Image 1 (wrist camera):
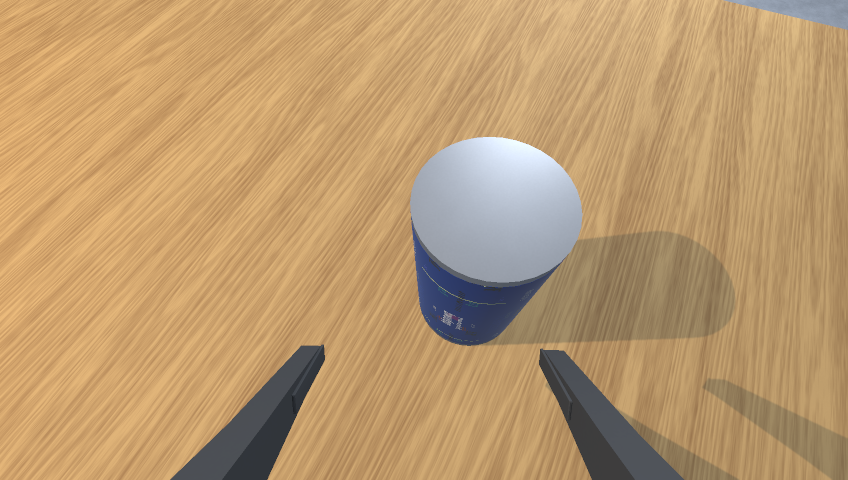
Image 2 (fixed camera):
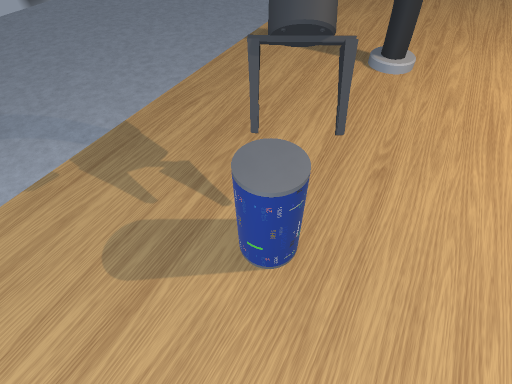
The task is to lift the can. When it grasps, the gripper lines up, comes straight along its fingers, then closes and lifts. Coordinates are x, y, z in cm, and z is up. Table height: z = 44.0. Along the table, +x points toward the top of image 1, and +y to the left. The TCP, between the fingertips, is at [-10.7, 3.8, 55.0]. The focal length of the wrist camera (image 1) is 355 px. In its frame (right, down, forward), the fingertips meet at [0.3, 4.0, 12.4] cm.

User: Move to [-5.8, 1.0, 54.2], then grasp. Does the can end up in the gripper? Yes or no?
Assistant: Yes

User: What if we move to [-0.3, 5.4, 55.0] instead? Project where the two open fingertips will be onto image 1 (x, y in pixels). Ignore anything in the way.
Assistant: [318, 128] and [473, 128]

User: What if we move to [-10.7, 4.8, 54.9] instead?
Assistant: [297, 352] and [509, 356]
